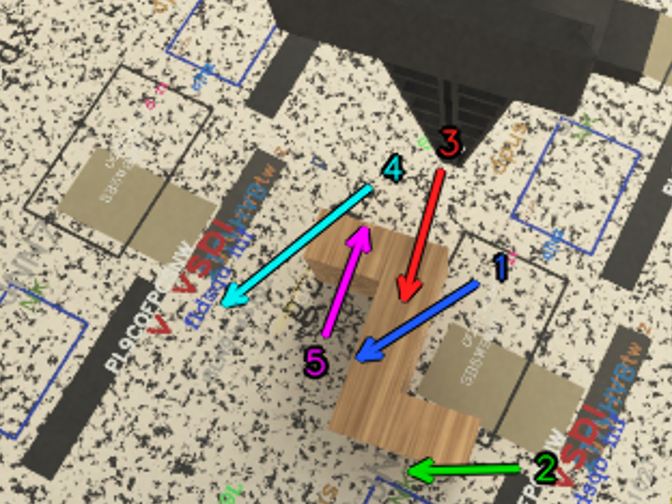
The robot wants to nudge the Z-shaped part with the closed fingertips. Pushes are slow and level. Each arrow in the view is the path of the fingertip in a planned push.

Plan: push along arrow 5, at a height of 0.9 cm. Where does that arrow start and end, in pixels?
From [325, 334] to [364, 230]

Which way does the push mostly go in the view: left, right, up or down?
up

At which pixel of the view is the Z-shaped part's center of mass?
[392, 344]

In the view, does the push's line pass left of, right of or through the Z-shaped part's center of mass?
Left of it

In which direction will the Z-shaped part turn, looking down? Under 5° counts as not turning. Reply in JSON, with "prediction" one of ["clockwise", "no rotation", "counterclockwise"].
{"prediction": "clockwise"}
